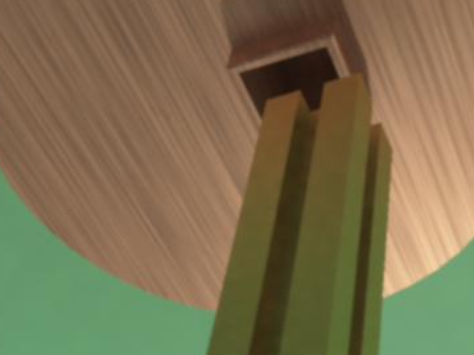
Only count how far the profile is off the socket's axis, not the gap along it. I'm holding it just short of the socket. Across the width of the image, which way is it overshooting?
To the right.
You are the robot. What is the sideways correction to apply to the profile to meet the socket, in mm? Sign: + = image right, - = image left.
-5.6 mm
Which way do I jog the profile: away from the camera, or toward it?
away
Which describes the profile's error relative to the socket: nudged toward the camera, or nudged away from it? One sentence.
It's nudged toward the camera.
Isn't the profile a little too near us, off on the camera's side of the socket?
Yes
